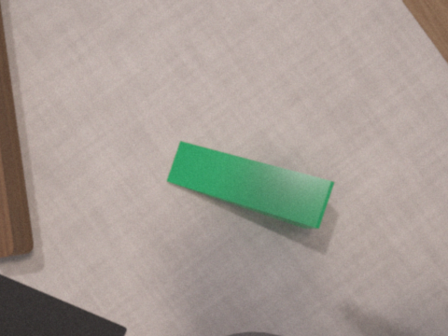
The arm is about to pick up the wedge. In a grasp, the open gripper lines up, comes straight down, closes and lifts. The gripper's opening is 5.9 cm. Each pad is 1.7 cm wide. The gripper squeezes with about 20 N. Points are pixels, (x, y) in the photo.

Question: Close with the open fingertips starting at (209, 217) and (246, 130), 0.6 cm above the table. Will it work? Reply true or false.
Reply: true
